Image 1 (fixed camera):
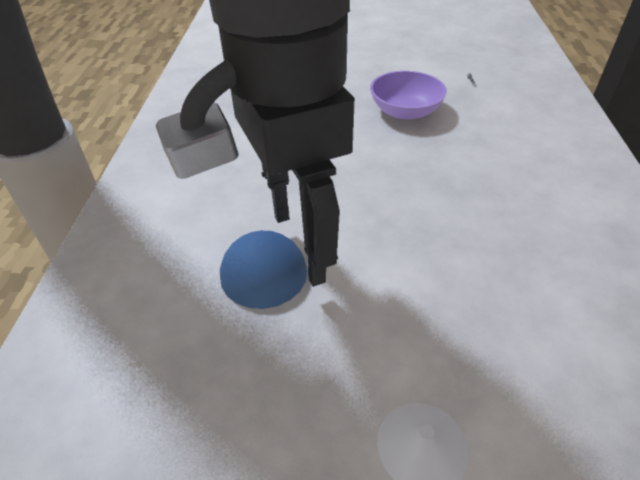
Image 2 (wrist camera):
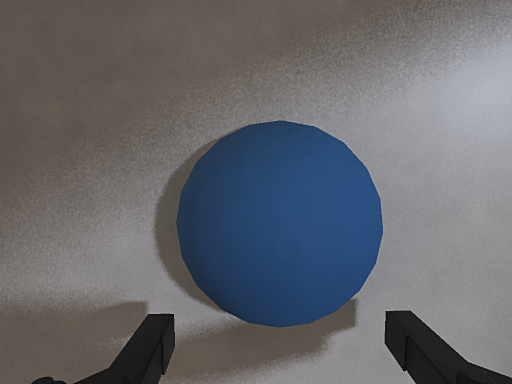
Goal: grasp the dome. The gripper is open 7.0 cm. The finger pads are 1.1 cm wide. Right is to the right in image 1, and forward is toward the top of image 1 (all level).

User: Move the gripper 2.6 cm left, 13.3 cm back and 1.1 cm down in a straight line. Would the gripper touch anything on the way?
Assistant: Yes
